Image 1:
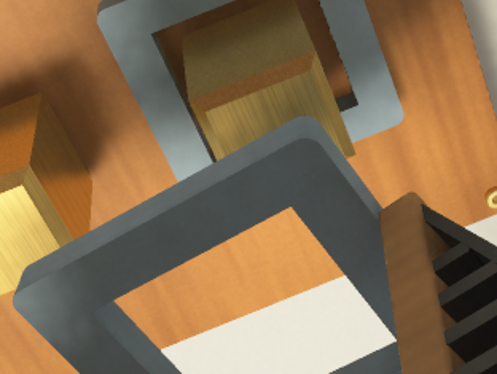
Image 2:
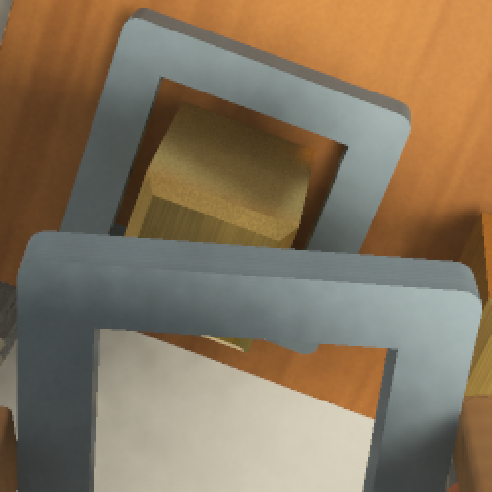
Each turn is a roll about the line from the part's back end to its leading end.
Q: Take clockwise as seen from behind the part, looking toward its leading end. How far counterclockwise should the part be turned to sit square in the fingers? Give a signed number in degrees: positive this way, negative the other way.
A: +6.8

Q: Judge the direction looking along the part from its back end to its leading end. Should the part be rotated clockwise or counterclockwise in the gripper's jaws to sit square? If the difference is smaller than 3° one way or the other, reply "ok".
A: Counterclockwise

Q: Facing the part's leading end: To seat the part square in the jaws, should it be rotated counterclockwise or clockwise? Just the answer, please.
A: Clockwise

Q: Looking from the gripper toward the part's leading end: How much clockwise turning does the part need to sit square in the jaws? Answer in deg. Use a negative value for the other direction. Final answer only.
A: -6.8
